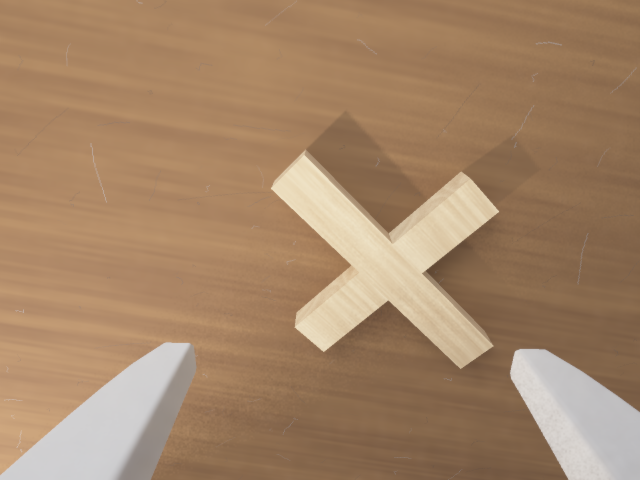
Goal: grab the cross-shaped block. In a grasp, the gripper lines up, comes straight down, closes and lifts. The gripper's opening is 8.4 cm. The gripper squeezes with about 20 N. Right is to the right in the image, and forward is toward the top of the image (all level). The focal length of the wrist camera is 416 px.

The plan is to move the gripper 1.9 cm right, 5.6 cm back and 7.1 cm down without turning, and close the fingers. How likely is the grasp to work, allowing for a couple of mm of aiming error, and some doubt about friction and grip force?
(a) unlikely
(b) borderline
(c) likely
a

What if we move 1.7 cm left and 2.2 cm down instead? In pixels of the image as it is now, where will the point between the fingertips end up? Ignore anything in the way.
(294, 314)

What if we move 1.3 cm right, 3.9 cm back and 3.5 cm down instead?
(380, 385)

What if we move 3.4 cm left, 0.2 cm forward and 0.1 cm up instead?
(223, 354)

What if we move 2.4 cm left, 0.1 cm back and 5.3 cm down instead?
(283, 273)

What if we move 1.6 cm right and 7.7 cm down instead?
(378, 246)

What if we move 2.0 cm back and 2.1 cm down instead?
(347, 367)

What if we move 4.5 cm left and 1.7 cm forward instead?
(177, 301)
